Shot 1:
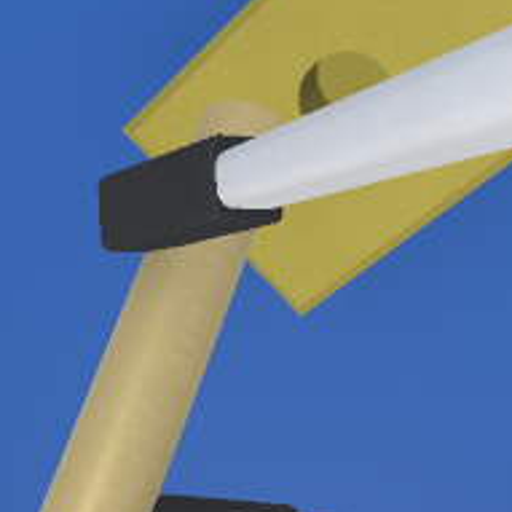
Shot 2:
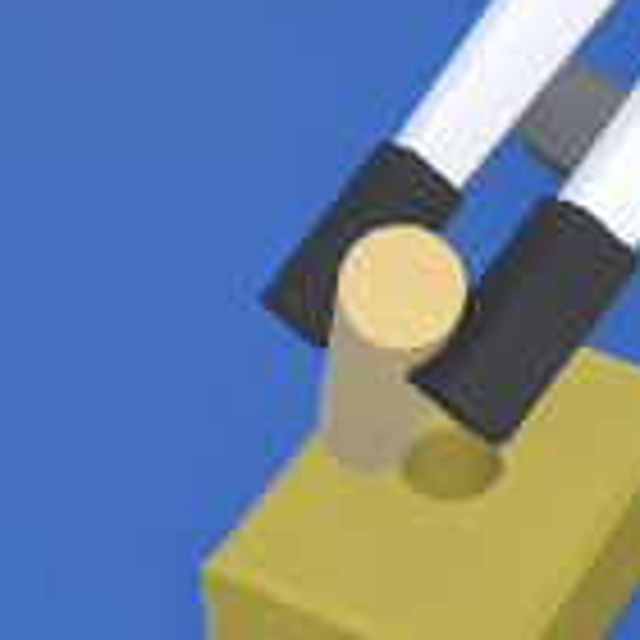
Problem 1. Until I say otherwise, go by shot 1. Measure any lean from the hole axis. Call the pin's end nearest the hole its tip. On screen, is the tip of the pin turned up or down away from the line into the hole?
up
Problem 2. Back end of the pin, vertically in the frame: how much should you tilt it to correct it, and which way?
34°, up
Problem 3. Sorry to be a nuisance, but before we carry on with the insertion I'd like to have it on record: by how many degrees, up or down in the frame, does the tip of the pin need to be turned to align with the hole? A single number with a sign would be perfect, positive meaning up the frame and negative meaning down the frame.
-34°
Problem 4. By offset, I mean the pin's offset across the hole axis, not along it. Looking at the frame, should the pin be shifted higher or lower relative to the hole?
Higher
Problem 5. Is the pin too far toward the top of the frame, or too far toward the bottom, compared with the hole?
Too far toward the bottom
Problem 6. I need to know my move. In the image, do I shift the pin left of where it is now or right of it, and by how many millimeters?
Right of it, 11.5 mm
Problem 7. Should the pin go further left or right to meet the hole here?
right
